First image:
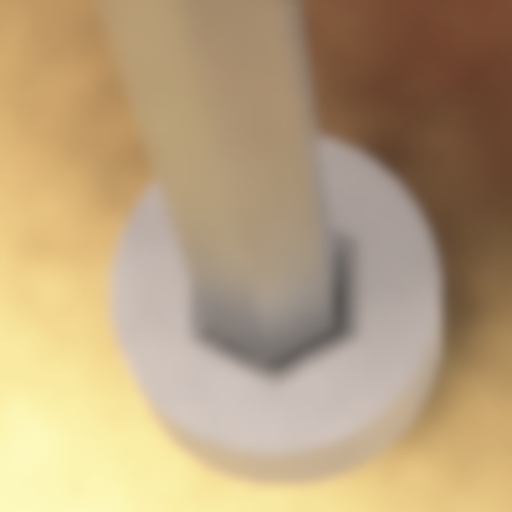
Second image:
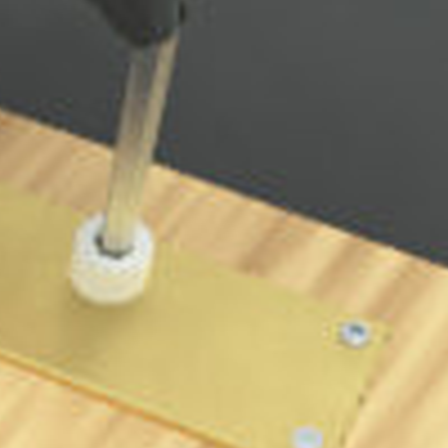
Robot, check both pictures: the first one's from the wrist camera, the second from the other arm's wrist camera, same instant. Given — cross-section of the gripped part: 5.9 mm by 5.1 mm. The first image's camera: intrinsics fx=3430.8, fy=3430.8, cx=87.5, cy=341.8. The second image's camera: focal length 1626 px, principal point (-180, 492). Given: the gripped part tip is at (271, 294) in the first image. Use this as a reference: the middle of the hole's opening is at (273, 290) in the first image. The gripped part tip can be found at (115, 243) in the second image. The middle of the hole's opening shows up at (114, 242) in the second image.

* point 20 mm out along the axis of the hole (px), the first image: (244, 158)
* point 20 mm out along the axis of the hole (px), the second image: (131, 158)
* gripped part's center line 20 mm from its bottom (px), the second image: (132, 158)
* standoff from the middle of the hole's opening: 0.2 mm
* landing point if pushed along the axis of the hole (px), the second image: (115, 243)
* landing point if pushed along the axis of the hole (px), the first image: (271, 294)
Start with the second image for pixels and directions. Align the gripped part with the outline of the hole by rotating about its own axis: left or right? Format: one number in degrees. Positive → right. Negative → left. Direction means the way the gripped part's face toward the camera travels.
0.0
